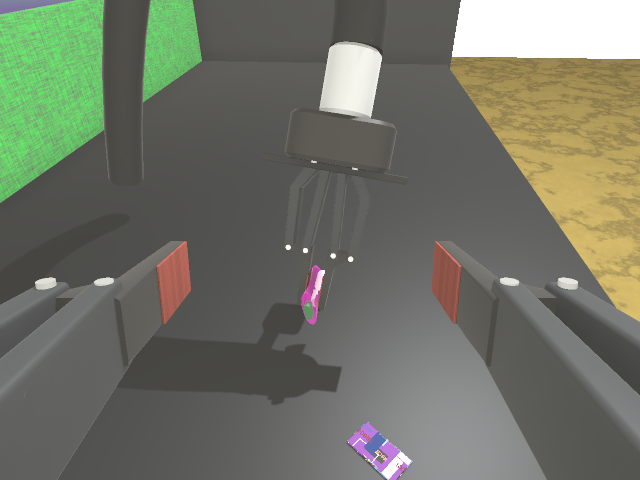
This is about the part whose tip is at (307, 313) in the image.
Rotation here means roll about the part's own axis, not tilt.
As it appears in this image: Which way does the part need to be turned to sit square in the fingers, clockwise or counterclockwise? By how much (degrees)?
clockwise, 19 degrees
